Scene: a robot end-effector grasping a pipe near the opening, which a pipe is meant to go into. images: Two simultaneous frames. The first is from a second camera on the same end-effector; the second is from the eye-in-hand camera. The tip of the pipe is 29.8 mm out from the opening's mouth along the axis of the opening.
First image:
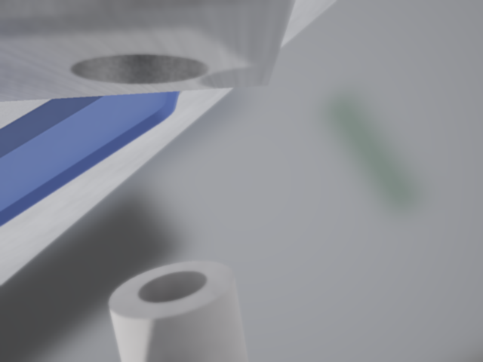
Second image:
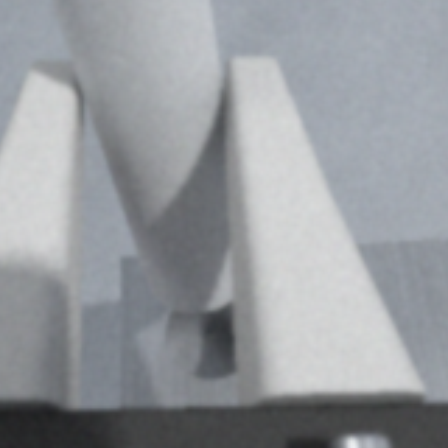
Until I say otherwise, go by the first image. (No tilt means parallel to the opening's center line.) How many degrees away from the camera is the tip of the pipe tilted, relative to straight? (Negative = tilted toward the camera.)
-5°
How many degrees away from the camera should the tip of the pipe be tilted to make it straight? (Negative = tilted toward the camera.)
5°
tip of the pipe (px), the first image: [172, 285]
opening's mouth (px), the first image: [142, 71]
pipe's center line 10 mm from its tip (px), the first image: [185, 349]
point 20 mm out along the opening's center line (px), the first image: [153, 219]
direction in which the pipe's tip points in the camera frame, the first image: [-0.15, -0.97, -0.17]
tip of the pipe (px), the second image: [197, 264]
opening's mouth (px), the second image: [210, 333]
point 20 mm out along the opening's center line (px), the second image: [208, 293]
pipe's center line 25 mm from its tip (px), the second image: [175, 178]
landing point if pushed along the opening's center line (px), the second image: [201, 327]
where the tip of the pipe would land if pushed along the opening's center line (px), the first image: [157, 72]
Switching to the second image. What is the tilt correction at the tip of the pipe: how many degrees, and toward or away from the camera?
6° away from the camera
